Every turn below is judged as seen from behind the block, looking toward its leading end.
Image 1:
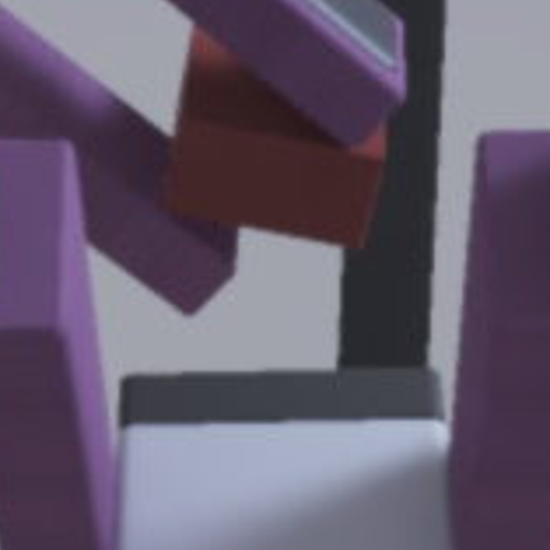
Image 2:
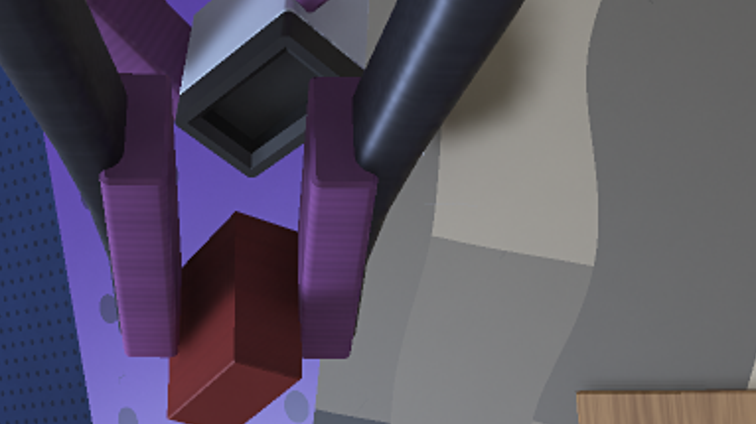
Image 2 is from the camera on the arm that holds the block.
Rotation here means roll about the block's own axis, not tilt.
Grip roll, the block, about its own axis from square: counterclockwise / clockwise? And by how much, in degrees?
29 deg clockwise
